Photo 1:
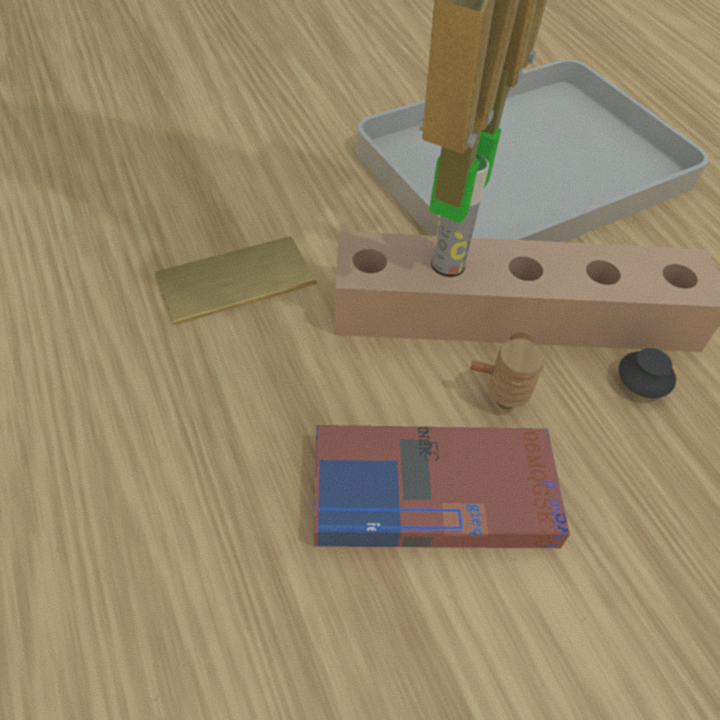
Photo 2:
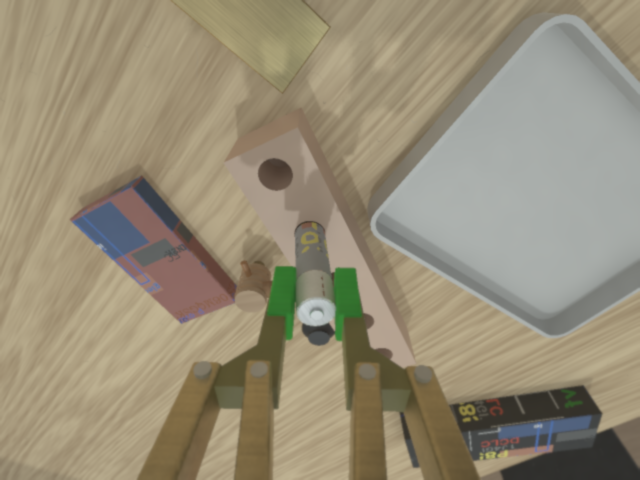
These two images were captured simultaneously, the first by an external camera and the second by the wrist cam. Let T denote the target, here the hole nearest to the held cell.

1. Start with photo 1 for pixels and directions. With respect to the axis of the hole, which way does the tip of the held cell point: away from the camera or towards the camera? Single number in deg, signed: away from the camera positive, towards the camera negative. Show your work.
If it were straight, the held cell would be seen about 46° from end-on
It's seen about 51° from end-on
Its back end leans 51 - 46 = 5° away from the camera, so its tip points towards the camera
=> -5
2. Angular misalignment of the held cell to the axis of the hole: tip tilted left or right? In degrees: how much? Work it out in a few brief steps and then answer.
Tip at (448, 263)
20 mm back along its center line: (456, 225)
If it were straight, that would be at (455, 228)
The difference has a component of 0.3 px right
At about 2.49 px/mm, that's 0.3 / 2.49 = 0.1 mm
Its back end leans asin(0.1 / 20) = 0° that way
=> 0°
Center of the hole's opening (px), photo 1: (448, 264)
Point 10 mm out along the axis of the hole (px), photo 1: (451, 247)
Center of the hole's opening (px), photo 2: (310, 234)
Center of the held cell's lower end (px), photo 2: (310, 234)
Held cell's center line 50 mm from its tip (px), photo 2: (316, 312)
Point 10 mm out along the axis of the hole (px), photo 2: (309, 246)
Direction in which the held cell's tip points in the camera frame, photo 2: [-0.07, -0.56, 0.82]
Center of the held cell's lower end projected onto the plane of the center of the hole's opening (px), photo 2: (310, 234)
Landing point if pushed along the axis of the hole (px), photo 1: (448, 264)
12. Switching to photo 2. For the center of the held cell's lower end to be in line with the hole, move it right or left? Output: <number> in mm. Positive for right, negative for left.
0.0
